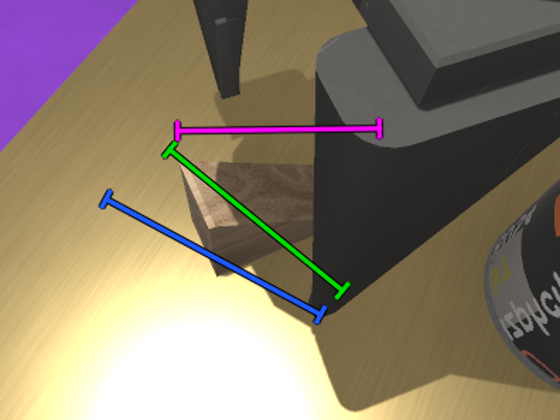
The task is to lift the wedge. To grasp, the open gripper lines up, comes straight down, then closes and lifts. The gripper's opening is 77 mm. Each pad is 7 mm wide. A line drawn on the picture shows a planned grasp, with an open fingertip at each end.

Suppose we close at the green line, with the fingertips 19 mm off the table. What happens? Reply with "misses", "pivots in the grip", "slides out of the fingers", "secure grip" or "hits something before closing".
secure grip
